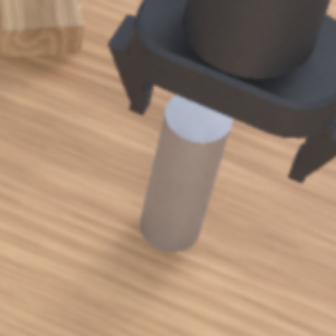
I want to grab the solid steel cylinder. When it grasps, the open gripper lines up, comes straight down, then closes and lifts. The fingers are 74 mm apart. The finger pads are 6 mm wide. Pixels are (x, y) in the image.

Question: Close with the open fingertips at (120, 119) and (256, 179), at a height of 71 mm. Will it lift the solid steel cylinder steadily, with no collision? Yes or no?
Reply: Yes
